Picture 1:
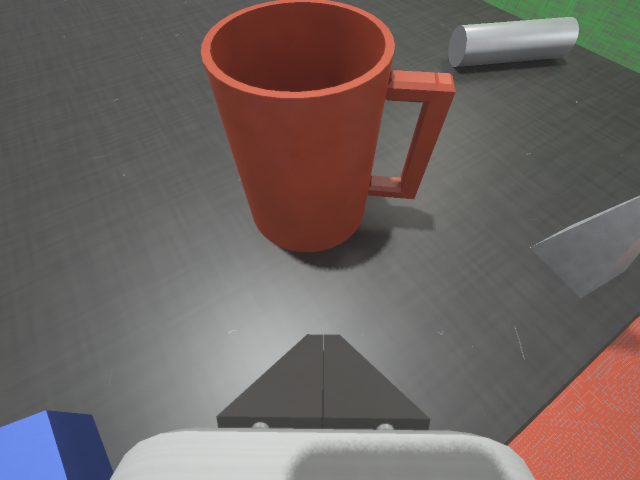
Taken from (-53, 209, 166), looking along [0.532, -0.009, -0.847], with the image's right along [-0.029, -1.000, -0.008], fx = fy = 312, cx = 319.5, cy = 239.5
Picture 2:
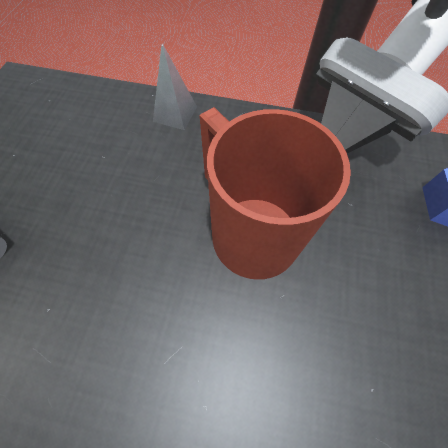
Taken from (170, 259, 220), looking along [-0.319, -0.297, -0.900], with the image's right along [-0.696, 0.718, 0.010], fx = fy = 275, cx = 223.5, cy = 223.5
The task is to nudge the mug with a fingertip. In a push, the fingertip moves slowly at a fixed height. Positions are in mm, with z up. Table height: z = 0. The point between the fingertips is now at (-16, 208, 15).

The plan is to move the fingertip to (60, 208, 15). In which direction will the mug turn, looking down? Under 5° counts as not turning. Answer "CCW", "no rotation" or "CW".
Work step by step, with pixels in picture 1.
The push goes from (323, 344) to (319, 214).
In picture 1, it goes mostly up.
The center of mass is at (316, 153). Projected to the push's height, it's at (317, 189).
The push's line passes through the center of mass.
Pushing up, through the center of mass, slides it with almost no turn.
Answer: no rotation

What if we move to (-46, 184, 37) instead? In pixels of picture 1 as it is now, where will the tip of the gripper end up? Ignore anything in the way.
(390, 411)

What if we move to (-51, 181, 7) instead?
(386, 428)
